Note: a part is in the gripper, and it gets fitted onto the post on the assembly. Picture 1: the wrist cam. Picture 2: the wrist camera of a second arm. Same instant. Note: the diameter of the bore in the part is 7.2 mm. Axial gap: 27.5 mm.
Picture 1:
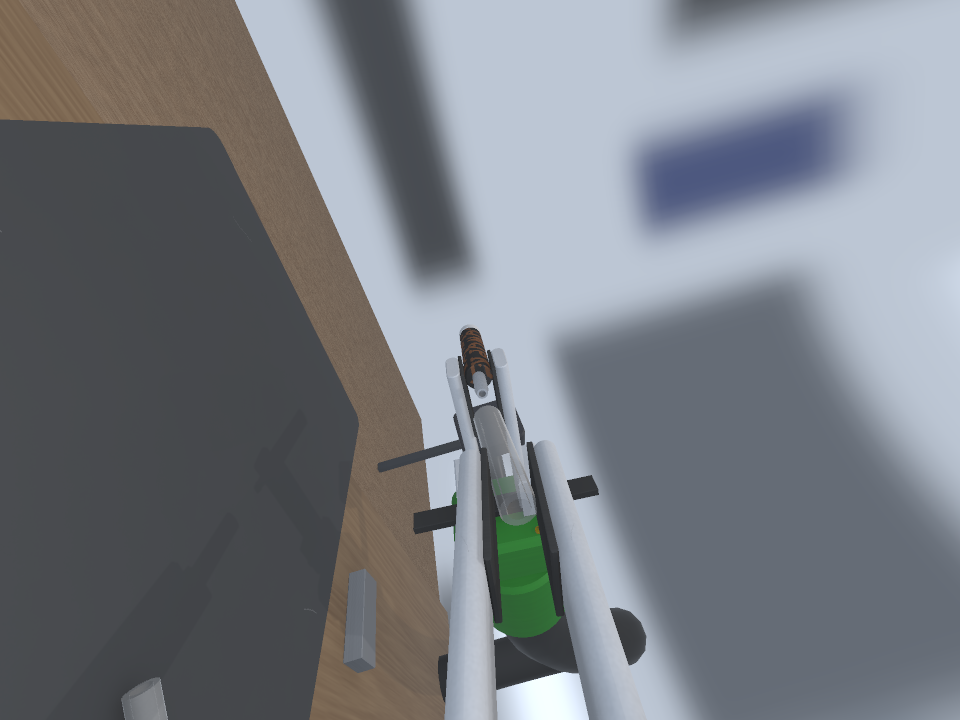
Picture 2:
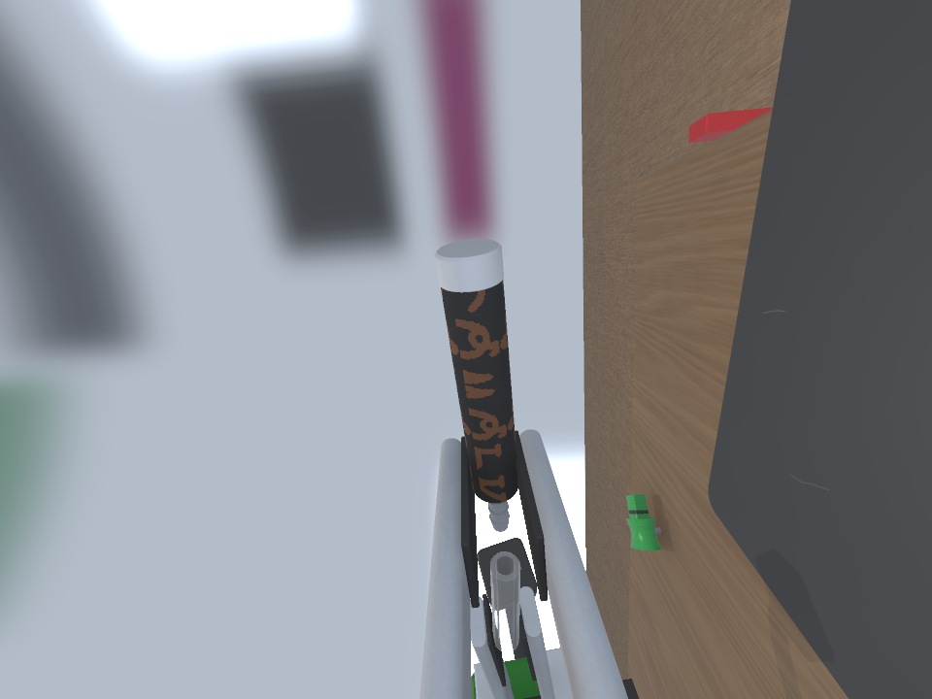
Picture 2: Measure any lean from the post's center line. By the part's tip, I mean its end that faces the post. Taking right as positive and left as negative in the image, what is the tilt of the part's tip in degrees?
4°

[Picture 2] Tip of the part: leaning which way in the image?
Right

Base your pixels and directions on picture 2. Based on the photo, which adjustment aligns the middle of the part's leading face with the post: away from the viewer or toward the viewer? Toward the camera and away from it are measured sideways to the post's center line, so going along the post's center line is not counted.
toward

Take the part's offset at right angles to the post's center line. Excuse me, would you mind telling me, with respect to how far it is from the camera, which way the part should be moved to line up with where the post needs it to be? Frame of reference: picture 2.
Nearer the camera

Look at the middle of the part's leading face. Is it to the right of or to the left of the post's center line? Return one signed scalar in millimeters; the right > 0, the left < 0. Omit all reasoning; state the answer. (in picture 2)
0
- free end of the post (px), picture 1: [482, 393]
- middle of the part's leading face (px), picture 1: [487, 417]
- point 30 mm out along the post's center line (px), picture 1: [489, 426]
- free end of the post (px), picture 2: [500, 524]
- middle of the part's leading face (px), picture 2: [505, 565]
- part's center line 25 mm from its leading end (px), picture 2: [505, 602]
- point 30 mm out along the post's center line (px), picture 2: [506, 576]
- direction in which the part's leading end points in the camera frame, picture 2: [-0.05, -0.87, -0.49]
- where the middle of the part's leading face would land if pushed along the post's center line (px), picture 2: [499, 518]
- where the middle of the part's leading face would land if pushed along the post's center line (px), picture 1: [481, 389]
